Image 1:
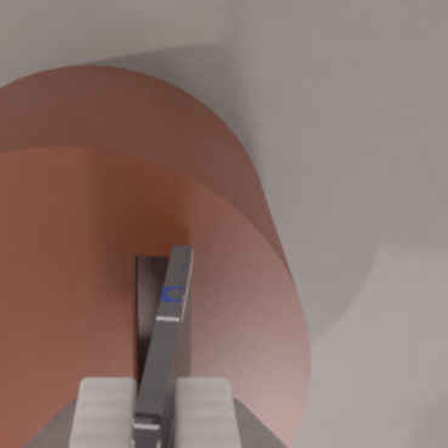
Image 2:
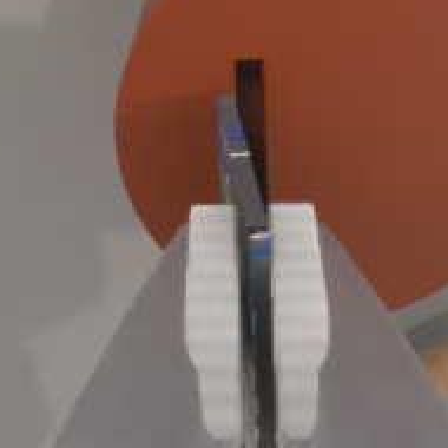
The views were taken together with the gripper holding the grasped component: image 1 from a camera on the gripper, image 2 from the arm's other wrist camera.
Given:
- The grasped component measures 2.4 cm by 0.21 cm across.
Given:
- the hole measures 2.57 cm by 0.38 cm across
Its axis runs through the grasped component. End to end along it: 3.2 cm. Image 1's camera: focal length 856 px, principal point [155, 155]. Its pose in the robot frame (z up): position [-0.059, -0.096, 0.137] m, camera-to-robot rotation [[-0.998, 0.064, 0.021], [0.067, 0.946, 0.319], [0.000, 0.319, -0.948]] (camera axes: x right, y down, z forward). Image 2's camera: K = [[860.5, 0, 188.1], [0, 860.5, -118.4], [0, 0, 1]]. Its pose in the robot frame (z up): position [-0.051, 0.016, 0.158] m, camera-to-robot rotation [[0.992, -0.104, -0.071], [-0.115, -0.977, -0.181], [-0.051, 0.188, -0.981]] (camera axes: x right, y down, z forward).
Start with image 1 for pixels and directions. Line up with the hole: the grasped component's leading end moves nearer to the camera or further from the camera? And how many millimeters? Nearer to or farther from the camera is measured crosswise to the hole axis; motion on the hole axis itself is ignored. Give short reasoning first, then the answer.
Image 1: leading end at [181, 341], hole at [152, 358]
Image 2: leading end at [227, 178], hole at [251, 151]
Let g be the gap along the axis, d the offset away from image 1's camera, and s the offset to the right in image 1
s ≈ 3.4 mm
In image 1 it looks -1.9 mm out along the axis: 0.53 g + 0.85 d - 0.03 s = -1.9
In image 2 it looks 3.3 mm out along the axis: 0.47 g - 0.88 d + 0.02 s = 3.3
Solving: g = 1.3 mm, d = -3.0 mm
=> 3.0 mm further

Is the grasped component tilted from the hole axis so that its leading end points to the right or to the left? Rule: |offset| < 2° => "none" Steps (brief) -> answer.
Leading end at [181, 341]
10 mm back along its center line: [173, 392]
If it were straight, that would be at [184, 392]
The difference has a component of 11.4 px to the left
At about 9.79 px/mm, that's 11.4 / 9.79 = 1.2 mm
Its rear end leans asin(1.2 / 10) = 7° that way, so its leading end points to the right
=> Right

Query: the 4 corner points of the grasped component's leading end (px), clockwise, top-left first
[173, 244], [192, 244], [189, 430], [172, 429]

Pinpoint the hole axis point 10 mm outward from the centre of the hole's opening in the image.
[152, 410]

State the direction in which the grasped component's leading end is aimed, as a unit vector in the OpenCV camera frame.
[0.12, -0.32, 0.94]

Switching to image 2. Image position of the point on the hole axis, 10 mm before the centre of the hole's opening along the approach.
[253, 191]

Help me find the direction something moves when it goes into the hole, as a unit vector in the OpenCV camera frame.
[0.05, -0.19, 0.98]

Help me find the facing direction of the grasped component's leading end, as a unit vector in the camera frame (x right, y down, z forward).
[-0.07, -0.18, 0.98]

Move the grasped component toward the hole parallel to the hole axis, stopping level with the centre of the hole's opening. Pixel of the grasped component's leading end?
[227, 173]

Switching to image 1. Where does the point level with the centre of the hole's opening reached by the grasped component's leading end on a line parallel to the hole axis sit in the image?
[181, 335]
